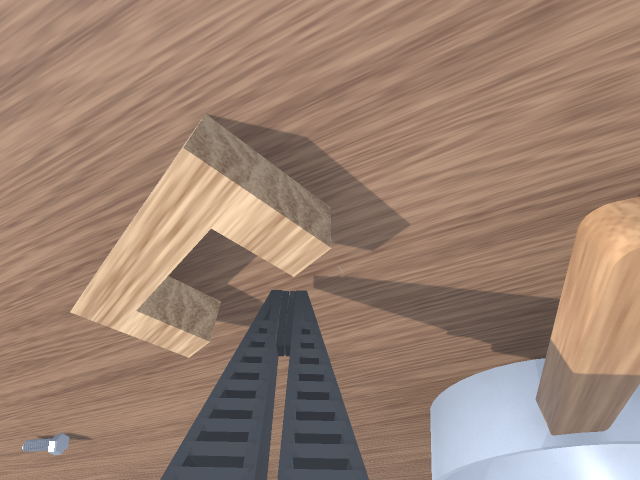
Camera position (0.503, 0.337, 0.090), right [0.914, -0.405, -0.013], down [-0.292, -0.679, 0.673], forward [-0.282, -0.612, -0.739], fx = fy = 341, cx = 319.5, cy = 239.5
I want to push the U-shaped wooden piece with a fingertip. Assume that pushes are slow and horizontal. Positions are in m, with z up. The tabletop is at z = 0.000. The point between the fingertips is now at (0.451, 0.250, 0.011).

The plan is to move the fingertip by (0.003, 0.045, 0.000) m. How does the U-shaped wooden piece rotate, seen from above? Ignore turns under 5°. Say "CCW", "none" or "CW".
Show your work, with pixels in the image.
The push goes from (289, 296) to (226, 202).
In the image, it goes mostly up.
The center of mass is at (181, 254).
The push's line passes right of the center of mass.
Pushing up, right of the center of mass, turns it counterclockwise.
Answer: CCW
